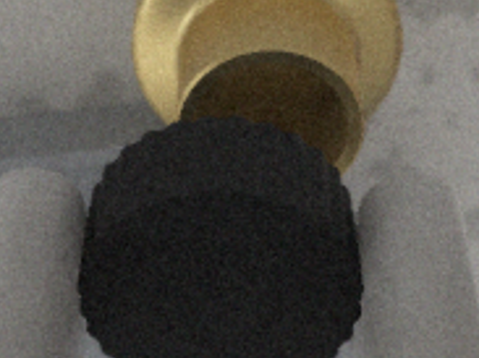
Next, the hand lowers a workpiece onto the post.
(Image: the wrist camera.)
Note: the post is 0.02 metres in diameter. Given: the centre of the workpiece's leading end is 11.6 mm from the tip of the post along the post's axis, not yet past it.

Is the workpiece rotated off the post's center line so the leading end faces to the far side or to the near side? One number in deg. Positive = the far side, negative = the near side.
-2

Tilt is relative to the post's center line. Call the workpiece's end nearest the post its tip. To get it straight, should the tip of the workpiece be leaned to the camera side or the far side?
Lean it 2° to the far side.

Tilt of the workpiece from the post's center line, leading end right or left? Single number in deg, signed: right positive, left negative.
0

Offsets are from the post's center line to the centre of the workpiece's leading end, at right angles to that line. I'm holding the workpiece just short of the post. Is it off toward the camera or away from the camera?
It's off away from the camera.

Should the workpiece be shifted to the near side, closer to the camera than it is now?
Yes
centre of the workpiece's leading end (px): (220,224)
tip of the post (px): (269,130)
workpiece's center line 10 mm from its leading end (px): (220,293)
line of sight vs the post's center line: 33 deg
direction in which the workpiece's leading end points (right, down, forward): [0.03, -0.62, 0.79]
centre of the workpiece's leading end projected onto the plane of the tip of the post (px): (221,157)
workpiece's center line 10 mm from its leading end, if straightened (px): (219,290)
